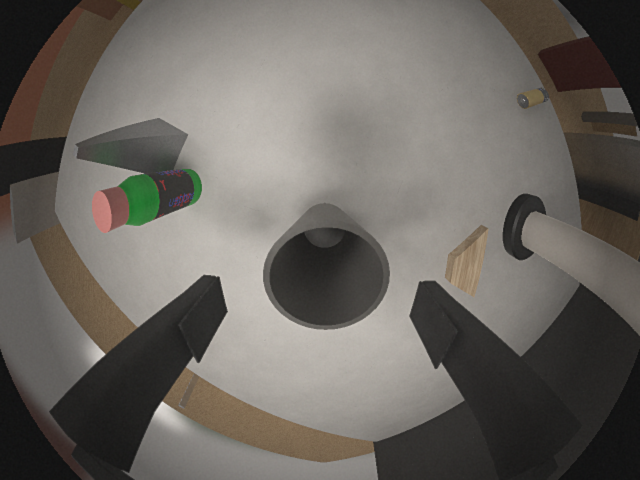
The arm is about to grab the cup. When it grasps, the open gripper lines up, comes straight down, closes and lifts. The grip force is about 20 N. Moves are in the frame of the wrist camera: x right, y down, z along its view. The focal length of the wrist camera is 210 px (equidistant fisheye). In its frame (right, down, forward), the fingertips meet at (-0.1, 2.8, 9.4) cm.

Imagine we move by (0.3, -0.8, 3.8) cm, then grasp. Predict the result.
It's held firmly, and lifts cleanly.
